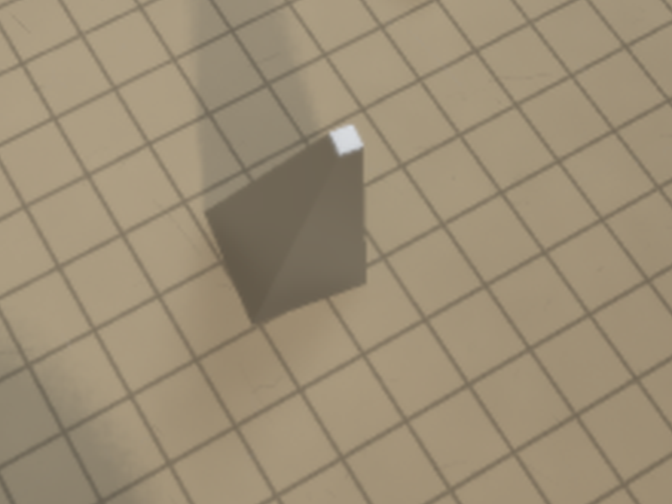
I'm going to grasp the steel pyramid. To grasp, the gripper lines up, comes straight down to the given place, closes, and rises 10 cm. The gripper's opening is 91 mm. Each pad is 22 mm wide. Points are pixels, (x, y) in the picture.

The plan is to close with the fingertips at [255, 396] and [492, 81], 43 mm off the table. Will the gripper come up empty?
Yes.
